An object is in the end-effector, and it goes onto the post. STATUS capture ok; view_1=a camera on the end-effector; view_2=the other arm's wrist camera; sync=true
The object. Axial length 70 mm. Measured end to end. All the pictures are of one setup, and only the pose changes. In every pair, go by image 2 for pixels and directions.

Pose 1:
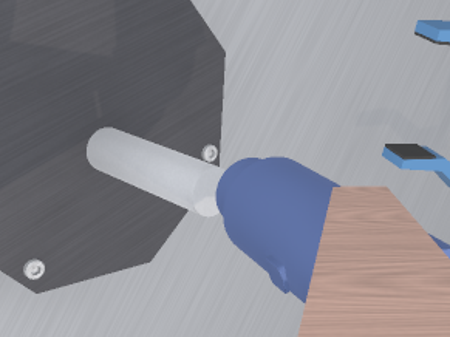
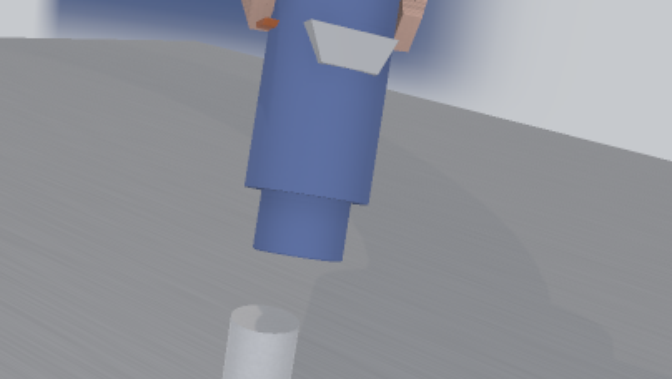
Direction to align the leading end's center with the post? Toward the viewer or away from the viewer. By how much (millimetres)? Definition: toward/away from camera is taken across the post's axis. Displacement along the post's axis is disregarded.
1 mm toward
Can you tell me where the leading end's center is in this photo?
[297, 255]

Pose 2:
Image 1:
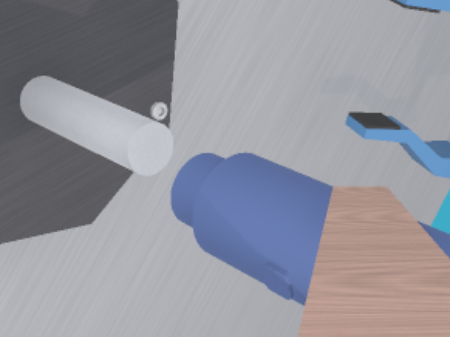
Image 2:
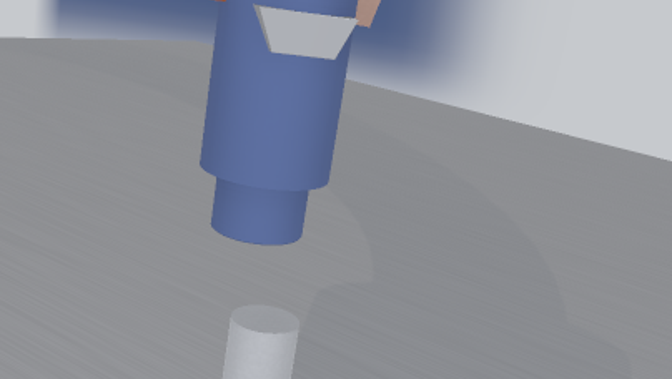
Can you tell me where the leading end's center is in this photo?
[256, 230]
